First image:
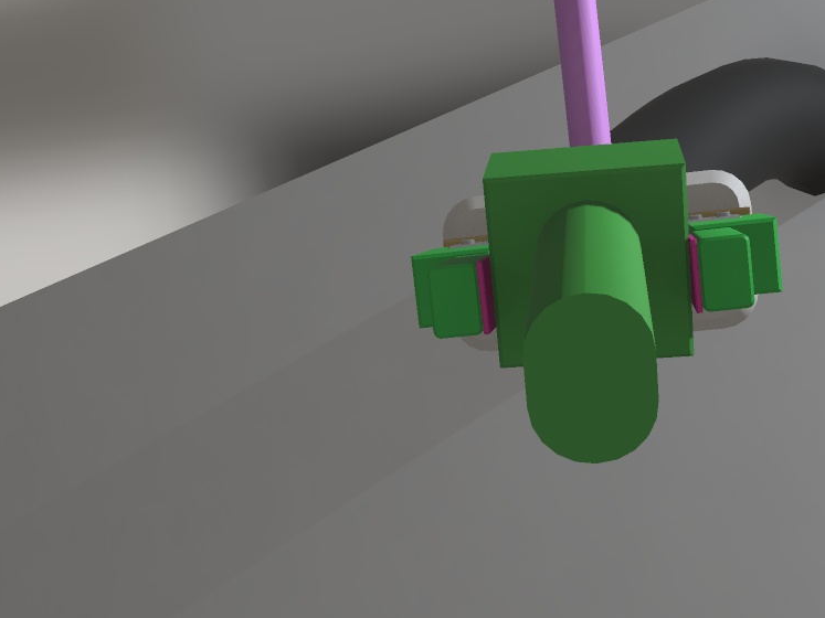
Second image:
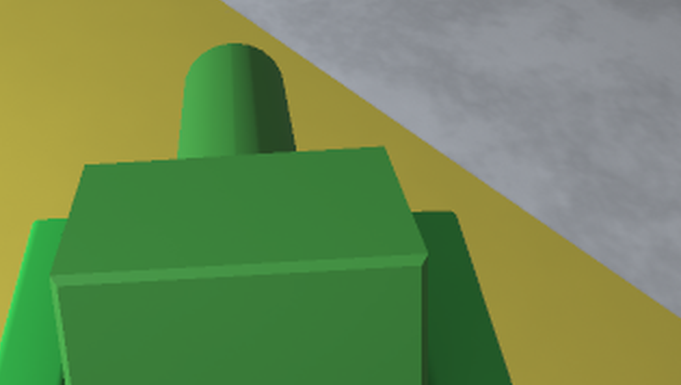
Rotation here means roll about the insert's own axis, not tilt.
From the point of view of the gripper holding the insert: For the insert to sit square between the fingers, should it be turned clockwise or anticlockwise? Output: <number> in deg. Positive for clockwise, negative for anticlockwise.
2
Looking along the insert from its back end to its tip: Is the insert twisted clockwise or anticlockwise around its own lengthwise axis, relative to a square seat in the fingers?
anticlockwise
